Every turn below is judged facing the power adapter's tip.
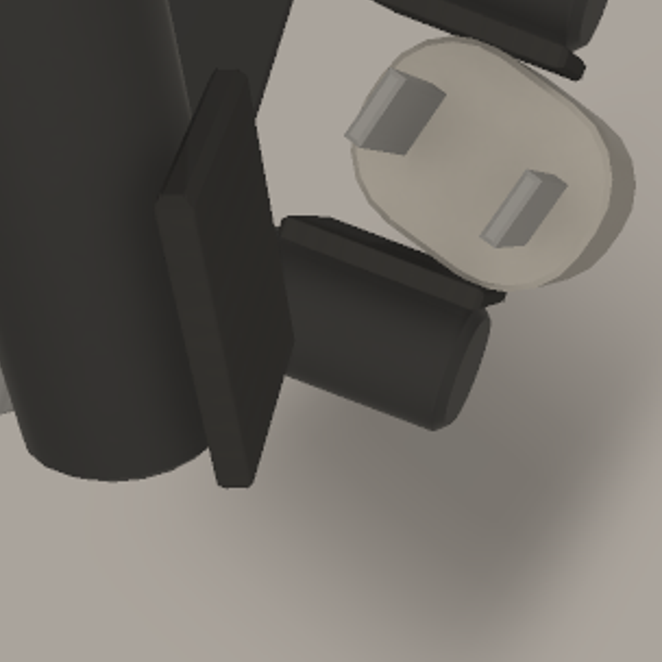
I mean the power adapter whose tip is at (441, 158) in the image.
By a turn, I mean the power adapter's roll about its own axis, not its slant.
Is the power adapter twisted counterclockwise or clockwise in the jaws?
Clockwise
